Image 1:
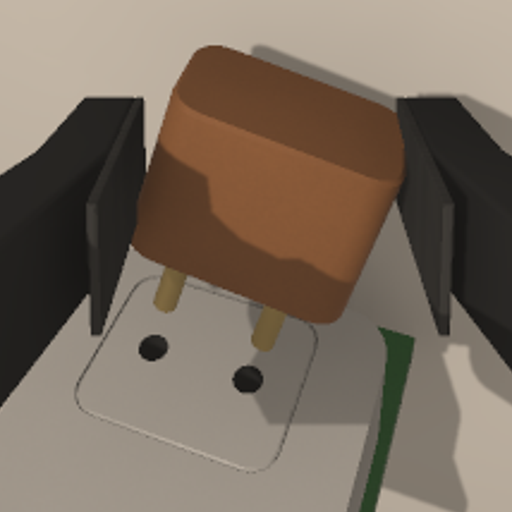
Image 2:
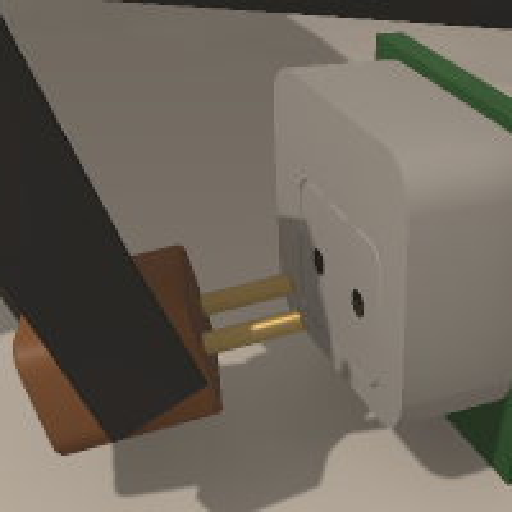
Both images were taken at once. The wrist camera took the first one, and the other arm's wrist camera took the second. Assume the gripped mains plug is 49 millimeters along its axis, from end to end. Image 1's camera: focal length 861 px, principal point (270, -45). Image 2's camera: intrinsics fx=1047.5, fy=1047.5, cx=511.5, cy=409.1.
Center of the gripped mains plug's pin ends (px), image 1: (212, 324)
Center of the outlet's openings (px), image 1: (199, 363)
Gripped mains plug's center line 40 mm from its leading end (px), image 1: (279, 150)
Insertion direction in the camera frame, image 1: [0.00, 0.86, 0.50]
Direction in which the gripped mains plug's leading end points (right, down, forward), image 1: [-0.30, 0.88, 0.37]
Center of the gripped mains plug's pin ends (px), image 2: (297, 300)
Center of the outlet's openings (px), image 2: (337, 282)
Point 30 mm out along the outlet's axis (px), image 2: (186, 310)
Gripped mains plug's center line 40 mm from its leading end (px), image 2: (91, 353)
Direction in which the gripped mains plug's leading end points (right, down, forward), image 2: [0.95, -0.27, 0.16]
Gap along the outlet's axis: 7.8 mm
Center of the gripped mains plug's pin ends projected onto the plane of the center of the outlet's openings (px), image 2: (334, 293)
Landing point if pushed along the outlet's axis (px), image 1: (214, 351)
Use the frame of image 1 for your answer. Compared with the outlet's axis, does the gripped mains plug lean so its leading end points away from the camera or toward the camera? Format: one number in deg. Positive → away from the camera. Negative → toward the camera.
-5
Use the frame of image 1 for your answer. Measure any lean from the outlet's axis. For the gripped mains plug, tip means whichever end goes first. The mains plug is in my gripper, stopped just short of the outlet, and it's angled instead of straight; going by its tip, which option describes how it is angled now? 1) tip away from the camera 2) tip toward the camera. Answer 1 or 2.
2
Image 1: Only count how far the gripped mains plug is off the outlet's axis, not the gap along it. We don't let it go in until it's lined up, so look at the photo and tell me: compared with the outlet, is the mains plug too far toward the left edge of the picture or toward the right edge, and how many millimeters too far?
Toward the right edge, 2.8 mm
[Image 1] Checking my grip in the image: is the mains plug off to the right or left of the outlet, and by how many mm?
Right, 2.8 mm
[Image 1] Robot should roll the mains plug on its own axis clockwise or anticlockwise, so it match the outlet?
clockwise
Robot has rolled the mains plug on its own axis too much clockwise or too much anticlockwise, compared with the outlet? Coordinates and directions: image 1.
anticlockwise
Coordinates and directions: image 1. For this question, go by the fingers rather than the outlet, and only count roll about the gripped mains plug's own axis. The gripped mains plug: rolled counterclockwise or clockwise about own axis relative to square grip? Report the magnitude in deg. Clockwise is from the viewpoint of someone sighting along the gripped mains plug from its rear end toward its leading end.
Clockwise, 11°
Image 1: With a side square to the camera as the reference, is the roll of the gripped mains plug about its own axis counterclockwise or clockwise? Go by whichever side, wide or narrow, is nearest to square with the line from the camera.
Counterclockwise
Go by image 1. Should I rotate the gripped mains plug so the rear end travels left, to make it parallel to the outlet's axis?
Yes
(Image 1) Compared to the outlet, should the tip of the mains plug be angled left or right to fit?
Right.
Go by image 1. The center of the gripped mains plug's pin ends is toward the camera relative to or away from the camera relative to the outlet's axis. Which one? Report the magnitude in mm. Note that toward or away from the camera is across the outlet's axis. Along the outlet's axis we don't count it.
Away, 2.1 mm
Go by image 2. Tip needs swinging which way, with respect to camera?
Away from the camera.
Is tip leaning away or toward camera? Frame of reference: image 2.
toward
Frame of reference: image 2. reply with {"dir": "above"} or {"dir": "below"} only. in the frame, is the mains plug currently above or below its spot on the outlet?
{"dir": "below"}
